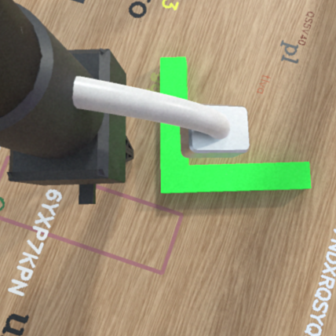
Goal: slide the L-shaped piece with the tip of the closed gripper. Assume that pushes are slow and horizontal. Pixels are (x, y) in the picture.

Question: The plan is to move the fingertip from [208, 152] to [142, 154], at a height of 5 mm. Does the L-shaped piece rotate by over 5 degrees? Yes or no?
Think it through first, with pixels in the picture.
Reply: In the picture, it goes mostly left.
The center of mass is at [208, 149].
The push's line passes through the center of mass.
Pushing left, through the center of mass, slides it with almost no turn.
Answer: No
